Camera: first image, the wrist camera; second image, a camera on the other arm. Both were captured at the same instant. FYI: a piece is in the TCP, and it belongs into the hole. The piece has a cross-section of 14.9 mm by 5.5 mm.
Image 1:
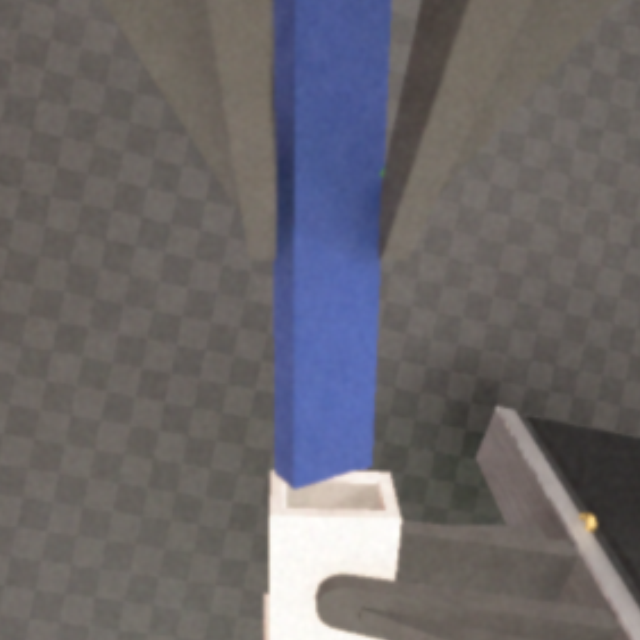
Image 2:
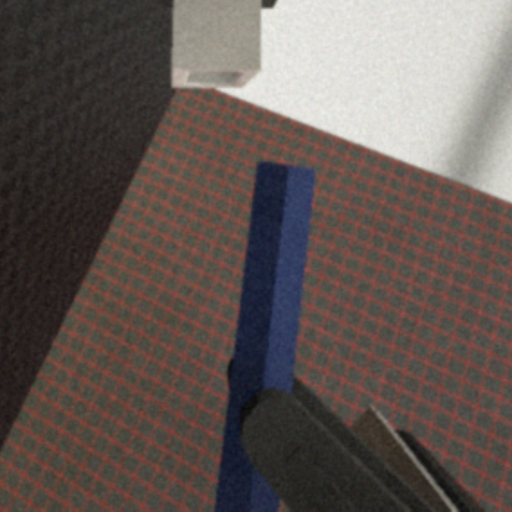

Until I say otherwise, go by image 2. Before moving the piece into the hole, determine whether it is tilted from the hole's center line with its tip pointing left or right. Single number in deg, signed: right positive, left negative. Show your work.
Tip at [288, 164]
50 mm back along its center line: [253, 466]
If it were straight, that would be at [290, 471]
The difference has a component of 37.3 px left
At about 6.25 px/mm, that's 37.3 / 6.25 = 6.0 mm
Its rear end leans asin(6.0 / 50) = 7° that way, so its tip points right
Answer: 7

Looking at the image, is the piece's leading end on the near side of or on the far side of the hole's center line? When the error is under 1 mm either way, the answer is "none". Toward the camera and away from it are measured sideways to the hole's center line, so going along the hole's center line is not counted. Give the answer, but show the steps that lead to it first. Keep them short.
Image 2: tip at [288, 164], hole at [211, 79]
Image 1: tip at [323, 472], hole at [332, 493]
Let g be the gap along the axis, d the offset away from image 2's camera, and s the offset to the right in image 2
s ≈ 13.4 mm
In image 2 it looks 14.9 mm out along the axis: 0.99 g + 0.14 d - 0.01 s = 14.9
In image 1 it looks -1.5 mm across the axis (right is positive): -0.97 d + 0.23 s = -1.5
Solving: g = 14.5 mm, d = 4.7 mm
Answer: Far side

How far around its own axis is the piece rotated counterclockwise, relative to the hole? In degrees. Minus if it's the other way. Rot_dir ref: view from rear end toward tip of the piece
31

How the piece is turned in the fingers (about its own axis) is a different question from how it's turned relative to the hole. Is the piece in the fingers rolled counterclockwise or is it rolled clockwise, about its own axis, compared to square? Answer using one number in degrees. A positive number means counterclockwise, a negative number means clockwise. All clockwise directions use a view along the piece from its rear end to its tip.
31

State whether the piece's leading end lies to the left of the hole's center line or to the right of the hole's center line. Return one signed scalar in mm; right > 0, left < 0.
13.4

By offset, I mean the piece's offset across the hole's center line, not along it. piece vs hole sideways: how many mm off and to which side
13.4 mm, right
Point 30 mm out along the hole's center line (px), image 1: [339, 348]
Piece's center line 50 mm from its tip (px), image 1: [329, 146]
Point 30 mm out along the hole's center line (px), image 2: [208, 255]
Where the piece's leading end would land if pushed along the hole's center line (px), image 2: [287, 83]
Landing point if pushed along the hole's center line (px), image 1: [320, 544]

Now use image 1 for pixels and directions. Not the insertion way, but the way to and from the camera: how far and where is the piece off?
14.1 mm too close to the camera

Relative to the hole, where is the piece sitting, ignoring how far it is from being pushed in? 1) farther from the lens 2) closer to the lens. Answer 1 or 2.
2
